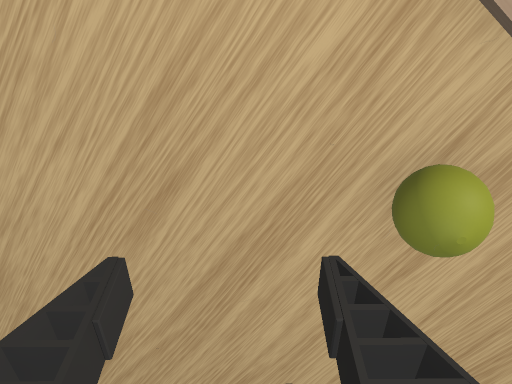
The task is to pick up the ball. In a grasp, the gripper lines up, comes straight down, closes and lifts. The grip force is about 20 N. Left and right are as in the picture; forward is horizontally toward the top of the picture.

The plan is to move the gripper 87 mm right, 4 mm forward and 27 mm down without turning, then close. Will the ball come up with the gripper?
Yes.
